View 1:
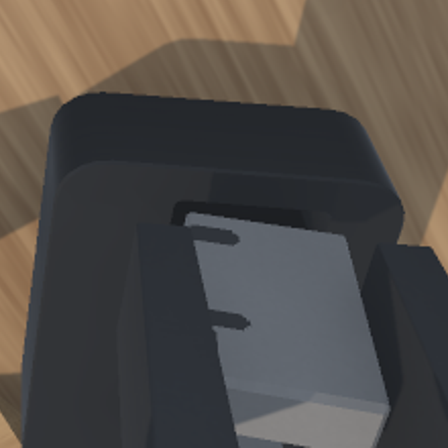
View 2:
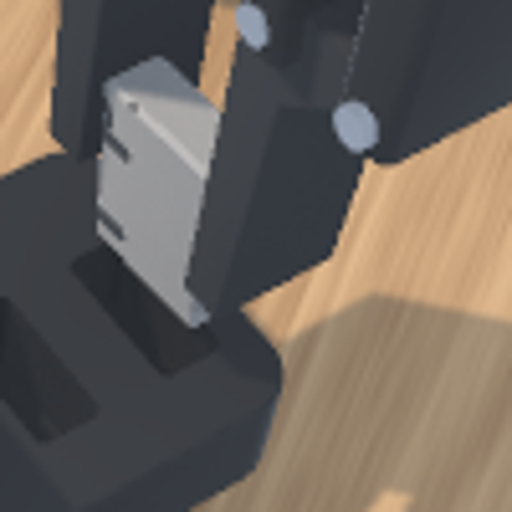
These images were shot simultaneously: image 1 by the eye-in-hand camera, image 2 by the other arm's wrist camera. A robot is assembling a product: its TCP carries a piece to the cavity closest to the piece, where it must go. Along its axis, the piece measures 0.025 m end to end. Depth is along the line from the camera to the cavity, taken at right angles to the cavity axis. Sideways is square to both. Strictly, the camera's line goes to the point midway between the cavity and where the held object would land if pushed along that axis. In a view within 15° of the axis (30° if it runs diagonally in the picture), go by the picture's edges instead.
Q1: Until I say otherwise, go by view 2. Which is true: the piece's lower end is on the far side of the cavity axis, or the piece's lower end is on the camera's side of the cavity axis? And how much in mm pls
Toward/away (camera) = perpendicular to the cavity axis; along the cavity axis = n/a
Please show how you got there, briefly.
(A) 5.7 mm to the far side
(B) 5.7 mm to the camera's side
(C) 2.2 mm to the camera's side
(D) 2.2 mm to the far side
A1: View 2: leading end at [168, 268], cavity at [144, 305]
View 1: leading end at [259, 244], cavity at [246, 232]
Let g be the gap along the axis, d the offset away from view 2's camera, and s the offset to the right in view 2
s ≈ 1.9 mm
In view 2 it looks 4.8 mm out along the axis: 0.61 g + 0.79 d = 4.8
In view 1 it looks 1.6 mm out along the axis: 0.7 g - 0.67 d - 0.26 s = 1.6
Solving: g = 5.1 mm, d = 2.2 mm
Final answer: D
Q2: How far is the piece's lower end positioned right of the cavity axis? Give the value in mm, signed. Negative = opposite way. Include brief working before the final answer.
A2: Leading end at [168, 268], cavity at [144, 305]
Gap along the axis ≈ 5.1 mm
Pushed straight in, it lands at [163, 294]
Its miss has a component of 16.4 px right
Scale that way ≈ 8.47 px/mm
Offset = 16.4 / 8.47 = 1.9 mm
Final answer: 1.9
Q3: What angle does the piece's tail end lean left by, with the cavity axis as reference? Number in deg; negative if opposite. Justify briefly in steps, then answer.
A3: Leading end at [168, 268]
20 mm back along its center line: [180, 146]
If it were straight, that would be at [191, 157]
The difference has a component of 13.7 px left
At about 9.01 px/mm, that's 13.7 / 9.01 = 1.5 mm
Its tail end leans asin(1.5 / 20) = 4° that way, so its leading end points right
Final answer: 4
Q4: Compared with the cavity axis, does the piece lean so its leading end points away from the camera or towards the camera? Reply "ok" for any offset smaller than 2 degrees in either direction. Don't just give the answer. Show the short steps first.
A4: Leading end at [168, 268]
20 mm back along its center line: [180, 146]
If it were straight, that would be at [191, 157]
The difference has a component of 9.3 px away from the camera
At about 6.81 px/mm, that's 9.3 / 6.81 = 1.4 mm
Its tail end leans asin(1.4 / 20) = 4° that way, so its leading end points towards the camera
Final answer: Towards
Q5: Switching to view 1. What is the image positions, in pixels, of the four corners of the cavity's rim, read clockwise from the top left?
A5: [175, 199], [332, 212], [316, 264], [164, 252]
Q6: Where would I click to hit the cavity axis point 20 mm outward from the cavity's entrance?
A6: [283, 359]
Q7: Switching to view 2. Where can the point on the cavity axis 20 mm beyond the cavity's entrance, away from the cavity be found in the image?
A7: [166, 197]
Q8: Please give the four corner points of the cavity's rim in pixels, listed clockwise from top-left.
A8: [64, 264], [125, 233], [225, 346], [164, 380]
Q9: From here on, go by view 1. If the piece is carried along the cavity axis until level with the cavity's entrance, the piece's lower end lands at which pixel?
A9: [250, 215]
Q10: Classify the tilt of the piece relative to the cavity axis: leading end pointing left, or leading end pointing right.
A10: Right
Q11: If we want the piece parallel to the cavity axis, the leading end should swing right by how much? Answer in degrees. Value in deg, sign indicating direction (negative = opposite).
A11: -5
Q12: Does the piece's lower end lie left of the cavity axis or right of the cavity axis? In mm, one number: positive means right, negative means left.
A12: 1.0
